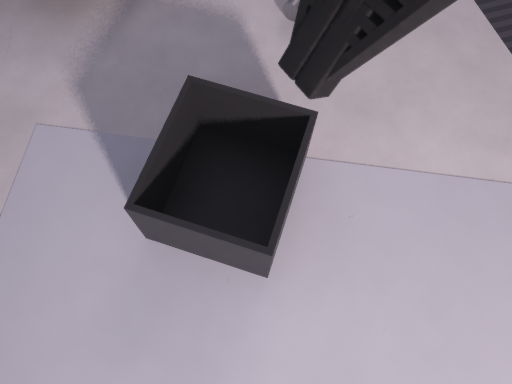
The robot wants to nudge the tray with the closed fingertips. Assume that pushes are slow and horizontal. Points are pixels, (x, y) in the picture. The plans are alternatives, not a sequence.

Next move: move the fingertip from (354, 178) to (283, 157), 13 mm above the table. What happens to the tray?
It slides, and turns counterclockwise by about 15° (seen from above).

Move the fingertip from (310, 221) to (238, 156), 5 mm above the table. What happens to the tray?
It slides, and turns counterclockwise by about 40° (seen from above).

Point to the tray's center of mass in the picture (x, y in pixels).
(228, 181)
